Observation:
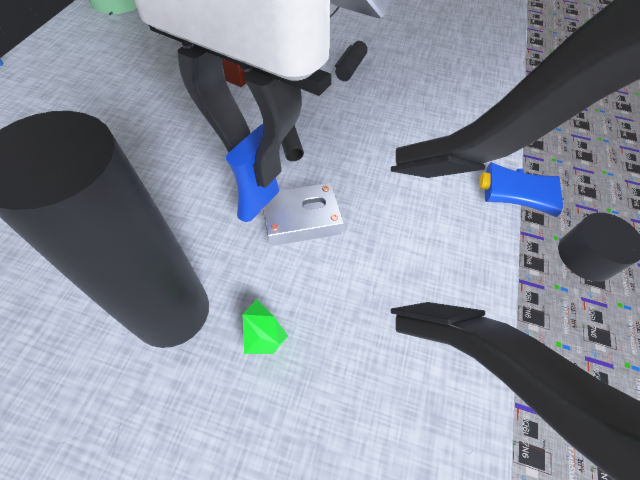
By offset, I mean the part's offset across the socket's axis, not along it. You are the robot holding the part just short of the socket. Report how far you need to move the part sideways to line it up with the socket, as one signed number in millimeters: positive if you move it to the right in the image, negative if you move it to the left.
+39.4 mm
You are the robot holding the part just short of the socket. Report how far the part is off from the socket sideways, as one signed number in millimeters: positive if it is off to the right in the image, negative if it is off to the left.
-39.4 mm
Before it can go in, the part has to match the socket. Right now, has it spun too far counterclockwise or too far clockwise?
counterclockwise
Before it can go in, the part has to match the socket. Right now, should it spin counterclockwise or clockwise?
clockwise
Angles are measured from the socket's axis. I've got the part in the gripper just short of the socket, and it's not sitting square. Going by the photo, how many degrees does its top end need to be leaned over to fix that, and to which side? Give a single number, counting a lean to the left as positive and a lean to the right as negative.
2°
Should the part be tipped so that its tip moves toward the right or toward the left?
Its tip should move toward the right.
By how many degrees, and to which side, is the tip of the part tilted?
2° to the left
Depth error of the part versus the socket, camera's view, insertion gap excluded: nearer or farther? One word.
nearer
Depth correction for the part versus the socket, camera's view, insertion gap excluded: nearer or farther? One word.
farther
